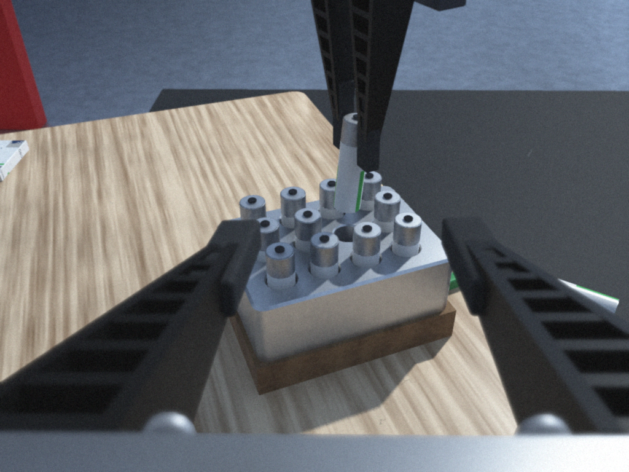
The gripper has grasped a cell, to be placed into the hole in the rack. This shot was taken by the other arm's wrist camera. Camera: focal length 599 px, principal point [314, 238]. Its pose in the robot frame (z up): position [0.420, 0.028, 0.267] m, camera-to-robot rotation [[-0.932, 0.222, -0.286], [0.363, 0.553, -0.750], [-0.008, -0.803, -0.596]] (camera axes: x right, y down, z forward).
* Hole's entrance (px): [347, 232]
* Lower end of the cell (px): [346, 206]
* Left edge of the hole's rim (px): [333, 232]
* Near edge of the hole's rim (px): [347, 241]
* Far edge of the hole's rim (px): [348, 224]
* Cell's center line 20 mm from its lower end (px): [350, 173]
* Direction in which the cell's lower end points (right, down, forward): [-0.08, 0.82, 0.56]
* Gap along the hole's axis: 20 mm
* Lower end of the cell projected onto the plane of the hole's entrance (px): [345, 236]
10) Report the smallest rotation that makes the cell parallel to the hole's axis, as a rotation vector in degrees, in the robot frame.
[0, 5, 0]
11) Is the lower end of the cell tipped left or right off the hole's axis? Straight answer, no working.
Left
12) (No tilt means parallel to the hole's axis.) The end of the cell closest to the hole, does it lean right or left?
It leans left.
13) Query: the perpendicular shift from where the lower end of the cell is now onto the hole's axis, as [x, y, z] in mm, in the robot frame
[-2.4, -2.9, 0.0]
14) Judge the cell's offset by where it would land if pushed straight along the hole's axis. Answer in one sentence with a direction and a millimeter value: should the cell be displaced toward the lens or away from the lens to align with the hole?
It should be displaced 4 mm away from the lens.
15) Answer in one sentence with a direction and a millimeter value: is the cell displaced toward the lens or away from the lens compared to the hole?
It is displaced 4 mm toward the lens.
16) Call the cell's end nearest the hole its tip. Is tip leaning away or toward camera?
toward
